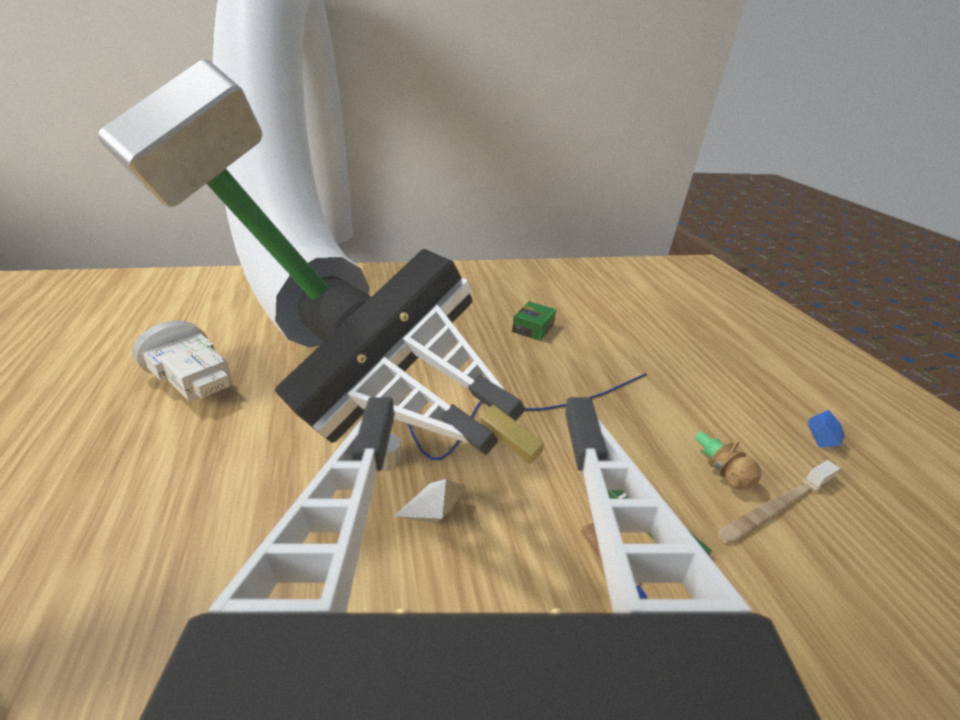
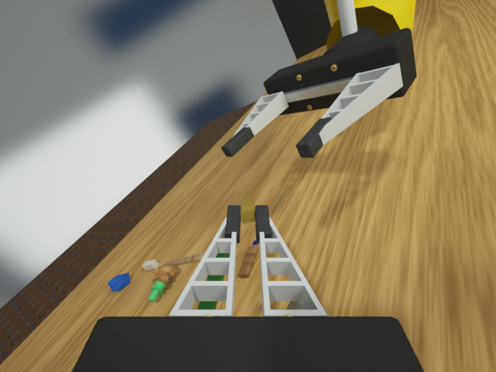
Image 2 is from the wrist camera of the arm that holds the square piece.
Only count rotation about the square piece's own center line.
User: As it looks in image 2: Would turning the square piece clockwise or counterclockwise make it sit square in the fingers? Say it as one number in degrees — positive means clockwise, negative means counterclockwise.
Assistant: 13
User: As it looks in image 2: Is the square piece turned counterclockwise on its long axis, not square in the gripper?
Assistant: Yes
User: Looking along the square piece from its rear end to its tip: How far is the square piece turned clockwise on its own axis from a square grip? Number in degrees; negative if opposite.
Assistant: -13
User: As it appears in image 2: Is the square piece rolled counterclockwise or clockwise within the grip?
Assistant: Counterclockwise
